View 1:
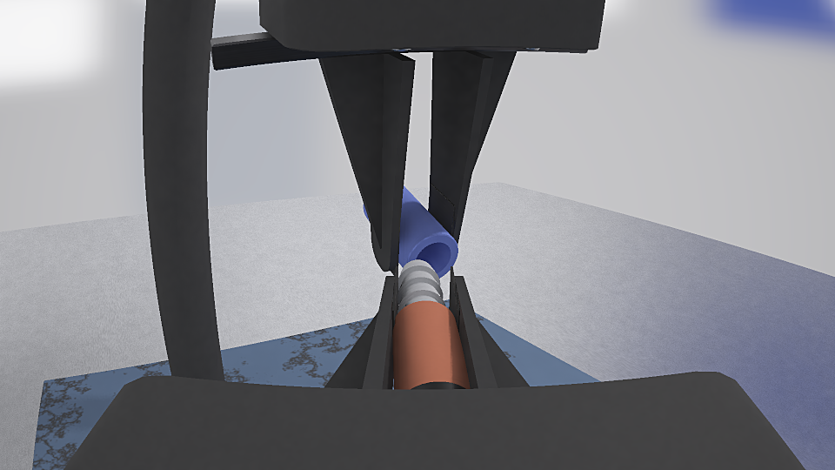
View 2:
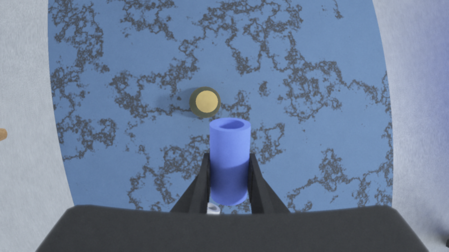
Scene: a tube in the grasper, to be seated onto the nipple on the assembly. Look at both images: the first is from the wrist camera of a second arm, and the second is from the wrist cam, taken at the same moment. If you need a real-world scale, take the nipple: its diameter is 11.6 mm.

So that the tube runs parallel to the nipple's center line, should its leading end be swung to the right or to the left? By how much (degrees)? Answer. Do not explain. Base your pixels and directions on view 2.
left, 19°
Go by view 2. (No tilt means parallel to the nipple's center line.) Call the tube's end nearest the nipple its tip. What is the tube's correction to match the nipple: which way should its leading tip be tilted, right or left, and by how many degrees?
Left, 19 degrees
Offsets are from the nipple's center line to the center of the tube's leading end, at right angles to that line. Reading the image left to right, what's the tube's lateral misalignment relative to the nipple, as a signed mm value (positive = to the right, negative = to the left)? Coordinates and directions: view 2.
+5.2 mm
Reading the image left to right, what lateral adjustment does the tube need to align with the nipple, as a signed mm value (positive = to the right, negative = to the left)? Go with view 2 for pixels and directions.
-5.2 mm
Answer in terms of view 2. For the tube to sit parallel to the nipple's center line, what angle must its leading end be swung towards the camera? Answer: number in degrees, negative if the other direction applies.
17
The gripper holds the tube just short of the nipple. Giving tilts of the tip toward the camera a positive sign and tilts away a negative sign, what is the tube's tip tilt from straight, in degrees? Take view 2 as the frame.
-17°
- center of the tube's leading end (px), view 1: (433, 259)
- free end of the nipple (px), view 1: (417, 274)
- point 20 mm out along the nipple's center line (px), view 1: (413, 246)
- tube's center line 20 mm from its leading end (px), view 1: (405, 226)
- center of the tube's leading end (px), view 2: (228, 195)
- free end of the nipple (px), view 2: (211, 206)
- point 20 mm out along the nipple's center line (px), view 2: (227, 171)
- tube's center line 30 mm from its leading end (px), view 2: (229, 138)
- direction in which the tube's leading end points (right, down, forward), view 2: [-0.01, 0.94, 0.34]
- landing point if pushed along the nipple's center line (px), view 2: (221, 210)
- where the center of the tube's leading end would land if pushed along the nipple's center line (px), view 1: (436, 273)
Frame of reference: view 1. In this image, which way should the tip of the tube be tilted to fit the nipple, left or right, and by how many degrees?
Left, 20 degrees
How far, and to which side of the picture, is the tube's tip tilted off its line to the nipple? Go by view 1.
20° to the right
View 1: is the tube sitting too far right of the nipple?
yes
